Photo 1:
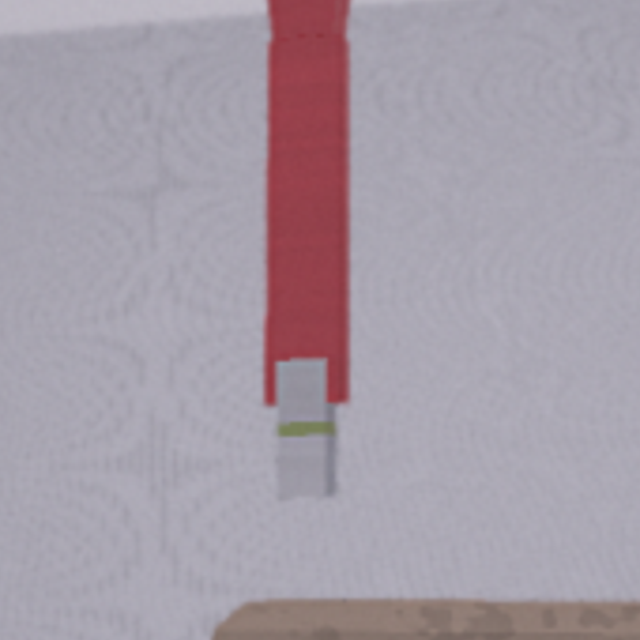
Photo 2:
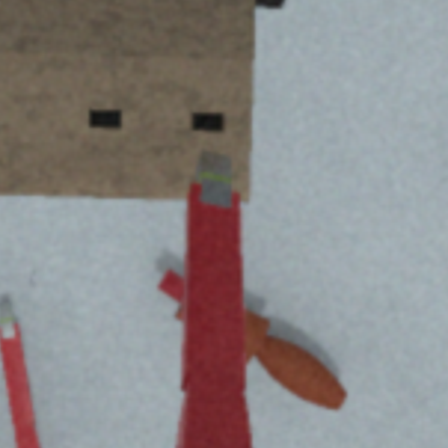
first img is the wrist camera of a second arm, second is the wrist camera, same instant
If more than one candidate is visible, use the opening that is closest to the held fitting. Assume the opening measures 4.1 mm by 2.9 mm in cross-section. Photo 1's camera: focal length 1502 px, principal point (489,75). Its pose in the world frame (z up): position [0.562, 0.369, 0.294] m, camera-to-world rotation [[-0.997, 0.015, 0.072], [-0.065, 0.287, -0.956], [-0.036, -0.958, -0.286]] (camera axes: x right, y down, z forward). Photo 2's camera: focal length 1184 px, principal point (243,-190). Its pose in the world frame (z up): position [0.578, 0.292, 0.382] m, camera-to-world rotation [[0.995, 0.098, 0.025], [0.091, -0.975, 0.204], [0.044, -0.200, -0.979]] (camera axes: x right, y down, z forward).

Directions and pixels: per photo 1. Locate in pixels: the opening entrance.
(317,600)
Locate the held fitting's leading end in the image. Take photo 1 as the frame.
(306,497)
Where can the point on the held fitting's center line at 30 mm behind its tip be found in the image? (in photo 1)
(308,78)
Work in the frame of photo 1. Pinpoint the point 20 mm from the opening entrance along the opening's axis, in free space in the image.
(330,304)
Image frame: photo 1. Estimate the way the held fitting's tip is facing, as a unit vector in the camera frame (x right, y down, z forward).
[0.03, 0.96, -0.28]
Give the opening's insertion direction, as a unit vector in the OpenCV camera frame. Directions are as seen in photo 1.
[-0.01, 0.95, -0.32]
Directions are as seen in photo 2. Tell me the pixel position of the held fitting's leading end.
(213,160)
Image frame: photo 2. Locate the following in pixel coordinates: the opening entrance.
(207,121)
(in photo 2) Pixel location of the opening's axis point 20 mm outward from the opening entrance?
(198,240)
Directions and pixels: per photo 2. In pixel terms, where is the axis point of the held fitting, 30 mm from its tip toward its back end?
(213,363)
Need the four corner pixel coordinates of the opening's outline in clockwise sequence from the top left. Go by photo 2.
(190,111), (223,112), (223,131), (190,130)
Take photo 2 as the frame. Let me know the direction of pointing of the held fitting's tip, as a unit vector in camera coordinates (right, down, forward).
[-0.02, -0.36, 0.93]
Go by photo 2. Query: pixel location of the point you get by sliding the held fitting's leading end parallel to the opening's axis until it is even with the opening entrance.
(215,124)
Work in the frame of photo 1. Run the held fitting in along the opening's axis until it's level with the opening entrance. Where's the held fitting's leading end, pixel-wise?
(302,600)
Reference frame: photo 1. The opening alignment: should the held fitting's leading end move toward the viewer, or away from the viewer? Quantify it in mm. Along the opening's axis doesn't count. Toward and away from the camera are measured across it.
Toward, 0.4 mm
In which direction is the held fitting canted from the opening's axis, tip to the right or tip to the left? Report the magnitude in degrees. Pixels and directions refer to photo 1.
Right, 2.4°
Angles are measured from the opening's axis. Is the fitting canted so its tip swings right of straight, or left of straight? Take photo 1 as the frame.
Right
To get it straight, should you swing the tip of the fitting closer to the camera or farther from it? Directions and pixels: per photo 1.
closer
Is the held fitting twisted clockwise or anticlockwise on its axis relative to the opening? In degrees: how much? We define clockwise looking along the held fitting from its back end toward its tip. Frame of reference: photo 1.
Hard to tell from this view: somewhere between 26.0° clockwise and 3.0° anticlockwise. I'd look again from closer, or from another side.
